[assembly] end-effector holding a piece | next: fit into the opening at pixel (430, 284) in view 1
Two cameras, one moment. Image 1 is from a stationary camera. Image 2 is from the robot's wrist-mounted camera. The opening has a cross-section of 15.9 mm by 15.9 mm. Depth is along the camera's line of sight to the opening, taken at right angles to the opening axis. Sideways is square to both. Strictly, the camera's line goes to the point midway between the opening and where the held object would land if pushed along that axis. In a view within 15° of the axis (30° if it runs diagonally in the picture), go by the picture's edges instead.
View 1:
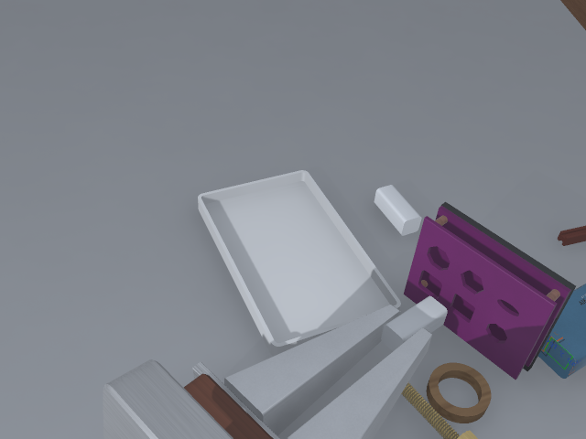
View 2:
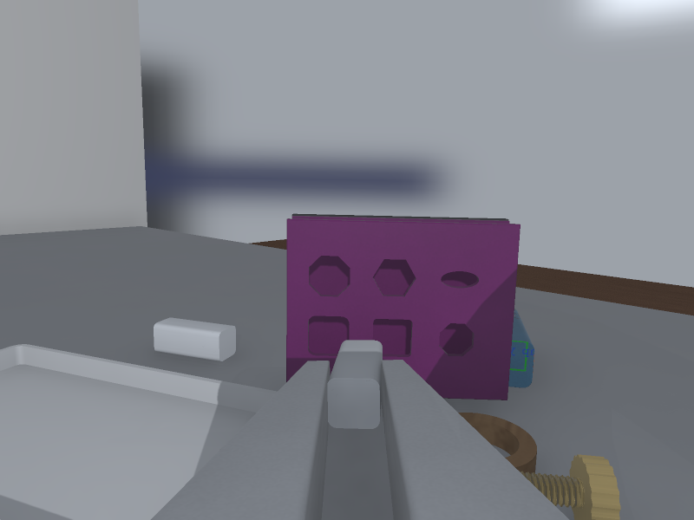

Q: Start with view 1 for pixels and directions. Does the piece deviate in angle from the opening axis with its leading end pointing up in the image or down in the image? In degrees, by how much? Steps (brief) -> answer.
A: Leading end at [435, 310]
30 mm back along its center line: [402, 333]
If it were straight, that would be at [404, 336]
The difference has a component of 3.8 px up in the image
At about 1.76 px/mm, that's 3.8 / 1.76 = 2.2 mm
Its tail end leans asin(2.2 / 30) = 4° that way, so its leading end points down in the image
Answer: down, 4°

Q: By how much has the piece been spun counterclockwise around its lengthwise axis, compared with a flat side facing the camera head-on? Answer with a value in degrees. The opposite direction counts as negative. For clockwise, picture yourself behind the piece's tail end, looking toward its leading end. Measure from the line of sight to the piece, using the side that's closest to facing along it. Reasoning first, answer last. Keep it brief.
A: Across its leading end, its midline runs from [426, 302] to [445, 318]
Square to the camera, that would run from [428, 300] to [443, 321]
So it's rolled about 25° counterclockwise
Answer: 25
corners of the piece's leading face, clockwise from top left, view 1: [428, 294], [448, 309], [442, 326], [423, 311]
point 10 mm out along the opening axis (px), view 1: [419, 292]
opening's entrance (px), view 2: [328, 336]
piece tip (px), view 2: [361, 360]
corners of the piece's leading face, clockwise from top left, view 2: [340, 339], [382, 340], [382, 381], [341, 380]
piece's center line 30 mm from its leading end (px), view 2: [355, 391]
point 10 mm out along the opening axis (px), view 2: [326, 344]
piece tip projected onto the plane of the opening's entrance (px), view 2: [361, 352]
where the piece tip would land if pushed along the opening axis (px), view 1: [444, 303]

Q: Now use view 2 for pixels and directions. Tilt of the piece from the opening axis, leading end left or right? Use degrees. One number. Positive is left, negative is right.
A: -4

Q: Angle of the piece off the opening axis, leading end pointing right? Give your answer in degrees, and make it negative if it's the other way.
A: 4
